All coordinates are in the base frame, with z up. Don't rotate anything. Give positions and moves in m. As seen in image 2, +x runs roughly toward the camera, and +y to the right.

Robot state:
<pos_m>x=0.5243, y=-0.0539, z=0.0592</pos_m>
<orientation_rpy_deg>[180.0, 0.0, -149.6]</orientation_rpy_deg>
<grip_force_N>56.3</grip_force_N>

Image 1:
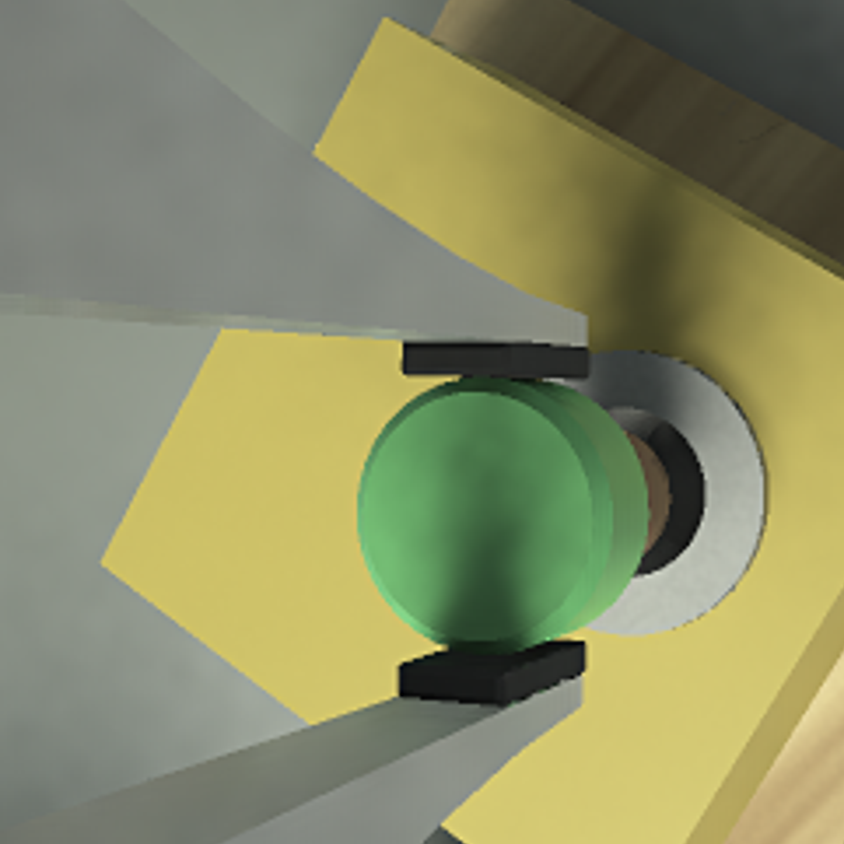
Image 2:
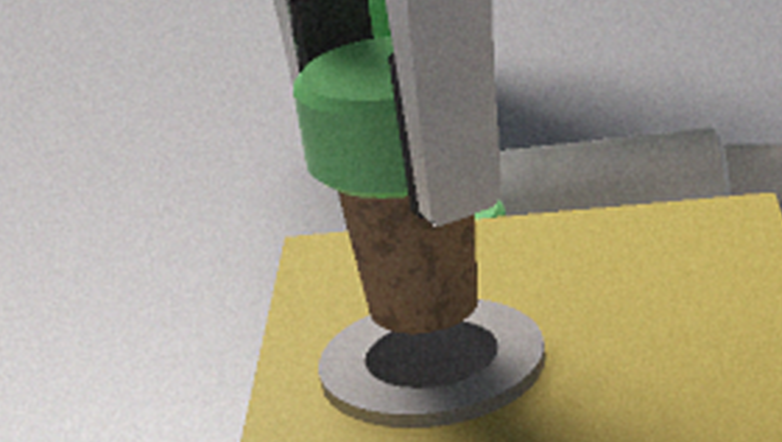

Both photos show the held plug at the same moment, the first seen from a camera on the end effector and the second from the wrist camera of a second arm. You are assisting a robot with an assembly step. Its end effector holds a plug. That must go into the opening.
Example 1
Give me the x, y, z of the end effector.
x=0.5243, y=-0.0539, z=0.0592
